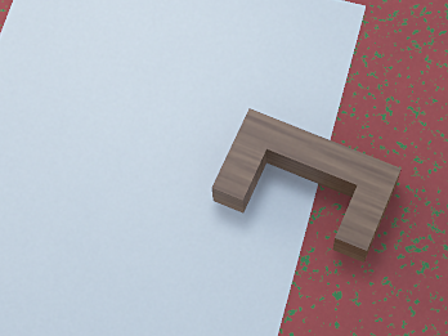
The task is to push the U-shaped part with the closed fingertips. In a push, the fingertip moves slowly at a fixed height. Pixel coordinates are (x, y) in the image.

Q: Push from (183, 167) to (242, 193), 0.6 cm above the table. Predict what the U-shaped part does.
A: It slides, and turns counterclockwise by about 15° (seen from above).
